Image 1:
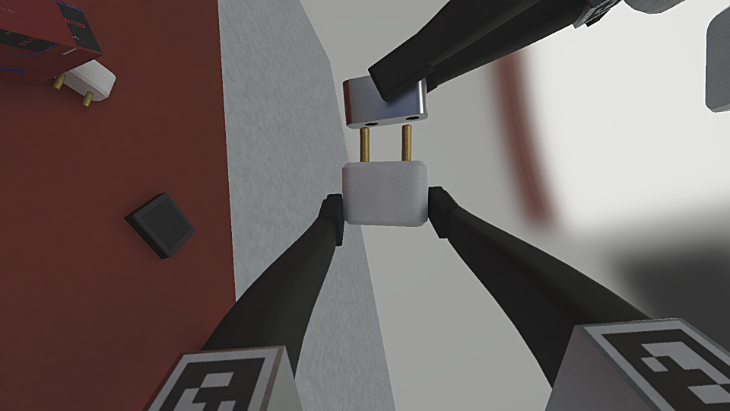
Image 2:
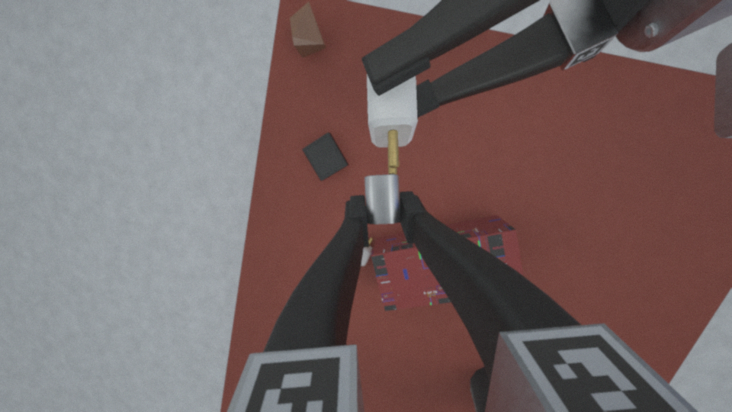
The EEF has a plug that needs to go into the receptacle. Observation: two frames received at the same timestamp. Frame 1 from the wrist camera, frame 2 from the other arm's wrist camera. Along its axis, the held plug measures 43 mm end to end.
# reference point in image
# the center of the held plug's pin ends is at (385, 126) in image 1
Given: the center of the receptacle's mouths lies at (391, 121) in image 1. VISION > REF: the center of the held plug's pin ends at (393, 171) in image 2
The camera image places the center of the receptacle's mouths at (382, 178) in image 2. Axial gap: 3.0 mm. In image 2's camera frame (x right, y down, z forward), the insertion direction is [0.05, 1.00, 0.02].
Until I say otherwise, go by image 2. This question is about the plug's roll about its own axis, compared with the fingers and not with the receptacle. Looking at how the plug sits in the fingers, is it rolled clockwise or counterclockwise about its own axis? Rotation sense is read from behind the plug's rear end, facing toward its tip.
Counterclockwise
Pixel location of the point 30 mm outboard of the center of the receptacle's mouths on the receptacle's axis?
(379, 111)
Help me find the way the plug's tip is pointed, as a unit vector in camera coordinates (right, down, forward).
[0.03, 1.00, -0.05]
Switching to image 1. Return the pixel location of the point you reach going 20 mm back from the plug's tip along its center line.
(385, 172)
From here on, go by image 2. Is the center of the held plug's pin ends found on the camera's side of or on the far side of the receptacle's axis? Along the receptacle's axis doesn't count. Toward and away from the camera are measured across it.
Far side
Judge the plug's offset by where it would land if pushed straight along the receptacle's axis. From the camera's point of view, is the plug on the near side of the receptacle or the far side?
The far side.
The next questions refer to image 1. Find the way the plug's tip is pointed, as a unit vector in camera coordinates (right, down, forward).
[-0.01, -1.00, -0.10]
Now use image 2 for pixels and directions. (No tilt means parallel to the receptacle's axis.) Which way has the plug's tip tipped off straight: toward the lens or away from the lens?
Toward the lens, by 4°.
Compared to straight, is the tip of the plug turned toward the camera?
Yes
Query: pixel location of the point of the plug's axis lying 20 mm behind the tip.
(392, 128)
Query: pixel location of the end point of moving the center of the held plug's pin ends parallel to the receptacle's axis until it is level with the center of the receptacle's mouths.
(393, 177)
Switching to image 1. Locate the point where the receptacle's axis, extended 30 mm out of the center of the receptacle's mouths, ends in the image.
(396, 186)
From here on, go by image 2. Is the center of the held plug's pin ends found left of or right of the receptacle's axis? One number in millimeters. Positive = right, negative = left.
5.3
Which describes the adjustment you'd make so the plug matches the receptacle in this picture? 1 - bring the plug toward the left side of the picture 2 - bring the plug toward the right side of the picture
1
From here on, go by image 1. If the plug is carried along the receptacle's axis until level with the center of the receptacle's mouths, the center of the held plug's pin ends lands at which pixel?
(384, 119)
